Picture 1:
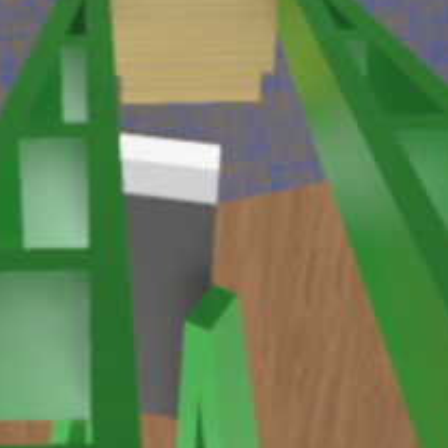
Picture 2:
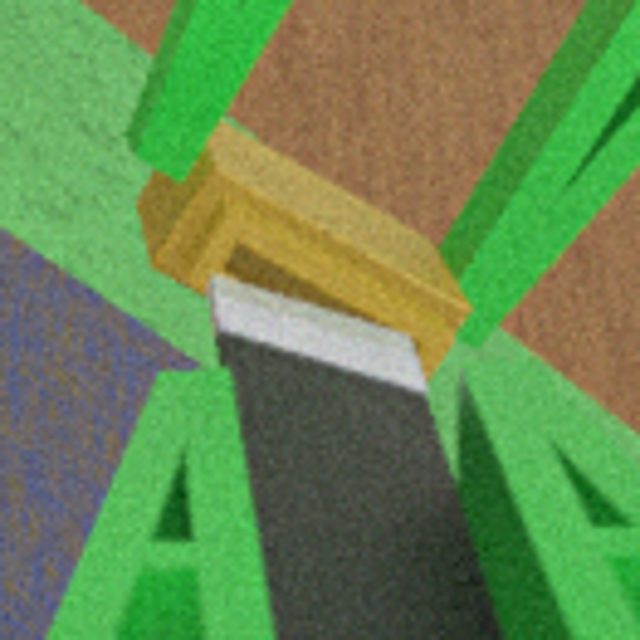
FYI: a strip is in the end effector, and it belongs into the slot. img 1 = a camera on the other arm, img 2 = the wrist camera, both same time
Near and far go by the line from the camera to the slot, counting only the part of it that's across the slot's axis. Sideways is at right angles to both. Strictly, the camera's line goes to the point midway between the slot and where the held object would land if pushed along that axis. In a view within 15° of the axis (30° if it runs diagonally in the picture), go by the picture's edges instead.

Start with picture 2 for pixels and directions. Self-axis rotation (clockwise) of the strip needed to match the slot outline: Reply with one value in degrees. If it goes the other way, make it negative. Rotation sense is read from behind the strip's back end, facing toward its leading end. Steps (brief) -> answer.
Across its leading end, its midline runs from x=209, y=281 to x=406, y=343
Matched to the slot, that would run from x=218, y=262 to x=396, y=362
So it's rolled about 12° counterclockwise
Answer: +12
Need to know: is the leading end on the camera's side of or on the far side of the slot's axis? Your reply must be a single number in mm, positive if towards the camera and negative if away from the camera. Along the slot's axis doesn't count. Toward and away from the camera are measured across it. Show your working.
Picture 2: leading end at x=308, y=313, slot at x=321, y=310
Picture 1: leading end at x=169, y=137, slot at x=188, y=91
Let g be the gap along the axis, d the offset away from picture 2's camera, and s the offset to the right in picture 2
s ≈ -0.9 mm
In picture 2 it looks -0.2 mm out along the axis: 0.32 g + 0.95 d + 0.01 s = -0.2
In picture 1 it looks 6.5 mm out along the axis: 0.86 g - 0.34 d + 0.38 s = 6.5
Solving: g = 7.0 mm, d = -2.5 mm
Answer: +2.5
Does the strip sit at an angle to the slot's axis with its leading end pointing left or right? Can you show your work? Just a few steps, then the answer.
Leading end at x=308, y=313
30 mm back along its center line: x=350, y=488
If it were straight, that would be at x=372, y=470
The difference has a component of 27.2 px left
At about 17.9 px/mm, that's 27.2 / 17.9 = 1.5 mm
Its back end leans asin(1.5 / 30) = 3° that way, so its leading end points right
Answer: Right
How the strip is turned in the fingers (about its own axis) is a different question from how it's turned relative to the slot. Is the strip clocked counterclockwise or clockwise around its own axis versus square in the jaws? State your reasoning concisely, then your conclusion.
Across its leading end, its midline runs from x=209, y=281 to x=406, y=343
Square in the fingers, that would run from x=203, y=316 to x=413, y=309
So it's rolled about 20° clockwise
Answer: Clockwise
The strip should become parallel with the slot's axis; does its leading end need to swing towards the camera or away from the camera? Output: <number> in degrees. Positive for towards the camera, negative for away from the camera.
-1
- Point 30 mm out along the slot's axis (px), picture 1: x=185, y=266
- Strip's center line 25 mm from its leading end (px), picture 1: x=164, y=275
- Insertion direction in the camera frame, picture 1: [-0.03, -0.90, -0.44]
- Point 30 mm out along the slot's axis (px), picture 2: x=384, y=460
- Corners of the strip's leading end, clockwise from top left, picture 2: x=212, y=274, x=409, y=336, x=403, y=351, x=206, y=289
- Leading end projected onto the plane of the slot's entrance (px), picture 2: x=296, y=283
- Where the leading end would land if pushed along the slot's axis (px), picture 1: x=170, y=94
